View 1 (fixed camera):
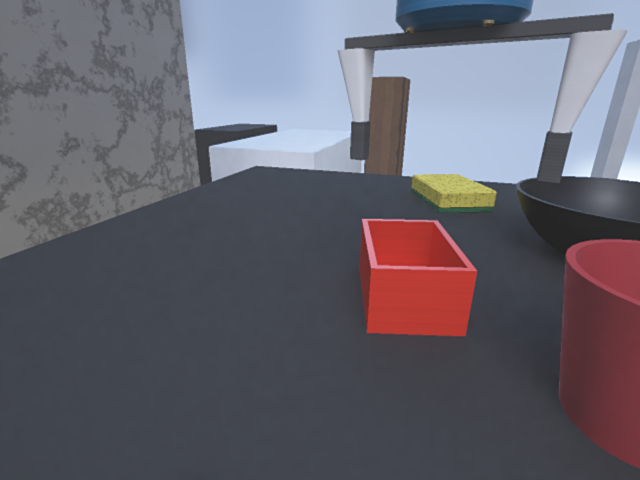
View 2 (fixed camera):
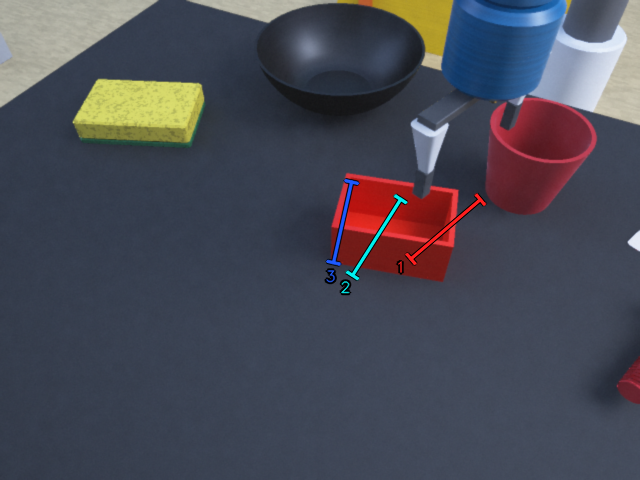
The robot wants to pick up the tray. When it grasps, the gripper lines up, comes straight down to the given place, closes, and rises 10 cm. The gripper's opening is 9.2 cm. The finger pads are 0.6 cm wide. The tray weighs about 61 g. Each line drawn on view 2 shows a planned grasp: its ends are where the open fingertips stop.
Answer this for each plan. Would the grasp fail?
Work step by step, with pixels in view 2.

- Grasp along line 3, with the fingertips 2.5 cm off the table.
Open fingertips: [333, 262] and [351, 181]
Way in: clear.
The fingers overlap it by 2.1 cm from their tips.
Width at the pads: 6.1 cm
Once gripped, the pads press on it head-on.
Weight: about 61 g
Center of mass: [393, 230], 4.3 cm horizontally from the middle of where it's gripped
The pads can hold that.
Answer: No.
